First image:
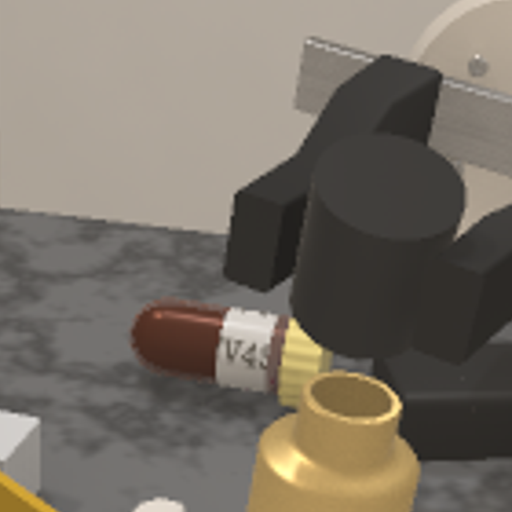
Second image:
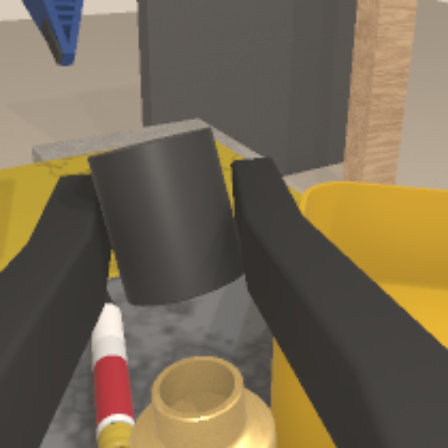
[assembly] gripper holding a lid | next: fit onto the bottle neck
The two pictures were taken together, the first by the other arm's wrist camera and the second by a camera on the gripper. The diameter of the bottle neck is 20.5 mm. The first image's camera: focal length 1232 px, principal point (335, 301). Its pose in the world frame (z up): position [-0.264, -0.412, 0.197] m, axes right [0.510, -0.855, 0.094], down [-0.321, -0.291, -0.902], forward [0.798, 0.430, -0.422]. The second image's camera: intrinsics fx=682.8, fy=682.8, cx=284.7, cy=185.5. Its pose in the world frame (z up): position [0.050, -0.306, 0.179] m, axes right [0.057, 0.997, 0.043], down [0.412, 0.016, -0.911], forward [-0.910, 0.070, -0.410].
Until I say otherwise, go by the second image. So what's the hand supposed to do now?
Swing the lid's back end 8 degrees right and 20 degrees closer to the camera, pivoting on its leading end. Shift the lid 6.4 mm closer to the camera. Then guide it straight on.
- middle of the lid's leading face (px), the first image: (358, 306)
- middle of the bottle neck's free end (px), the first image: (352, 396)
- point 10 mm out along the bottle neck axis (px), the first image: (361, 353)
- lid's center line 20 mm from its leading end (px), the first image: (378, 232)
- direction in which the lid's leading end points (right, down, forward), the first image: [-0.16, 0.66, 0.73]
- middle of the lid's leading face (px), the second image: (187, 283)
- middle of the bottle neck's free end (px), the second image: (197, 385)
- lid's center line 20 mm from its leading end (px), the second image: (164, 194)
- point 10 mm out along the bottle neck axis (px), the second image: (193, 349)
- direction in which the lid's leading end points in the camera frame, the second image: [0.23, 0.96, 0.13]
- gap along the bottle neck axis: 22.8 mm
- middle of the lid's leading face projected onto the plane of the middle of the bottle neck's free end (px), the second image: (197, 366)
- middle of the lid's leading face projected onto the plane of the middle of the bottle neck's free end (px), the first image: (337, 409)
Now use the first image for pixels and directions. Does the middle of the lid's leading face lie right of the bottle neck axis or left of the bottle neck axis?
left
